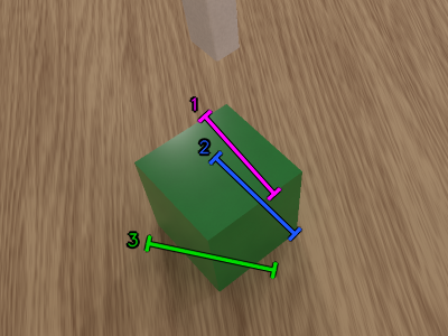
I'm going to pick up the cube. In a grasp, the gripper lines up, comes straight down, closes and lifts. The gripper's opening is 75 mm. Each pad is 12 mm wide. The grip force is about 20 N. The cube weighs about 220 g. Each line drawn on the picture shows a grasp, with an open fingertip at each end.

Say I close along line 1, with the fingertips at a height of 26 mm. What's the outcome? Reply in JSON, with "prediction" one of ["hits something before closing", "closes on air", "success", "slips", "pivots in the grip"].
{"prediction": "hits something before closing"}
